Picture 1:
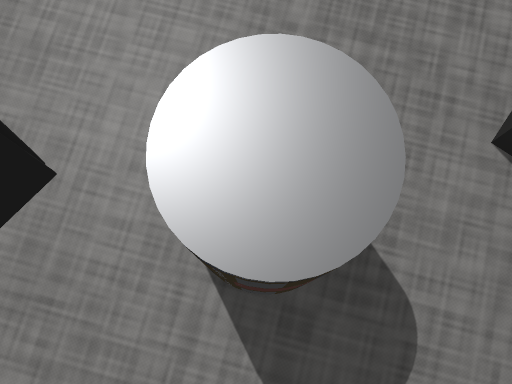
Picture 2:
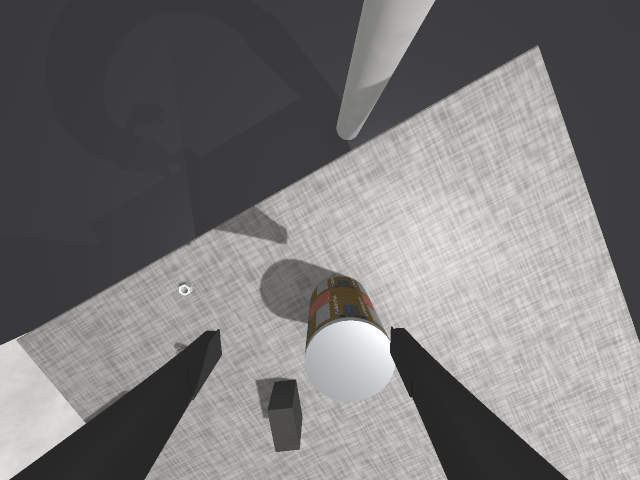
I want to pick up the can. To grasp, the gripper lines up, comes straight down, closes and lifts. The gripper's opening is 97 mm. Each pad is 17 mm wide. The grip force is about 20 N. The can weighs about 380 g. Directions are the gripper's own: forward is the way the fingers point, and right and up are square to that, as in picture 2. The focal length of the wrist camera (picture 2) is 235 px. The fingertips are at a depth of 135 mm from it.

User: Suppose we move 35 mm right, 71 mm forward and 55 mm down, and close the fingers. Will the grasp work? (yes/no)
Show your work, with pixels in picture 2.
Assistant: Open fingertips: (297, 349) and (404, 348)
Their height above the table: 88 mm
Way in: clear.
The fingers overlap it by 22 mm from their tips.
Width at the pads: 73 mm
Once gripped, the pads press on it head-on.
Weight: about 380 g
Center of mass: (343, 326), 3 mm horizontally from the middle of where it's gripped
The pads can hold that.
Answer: yes
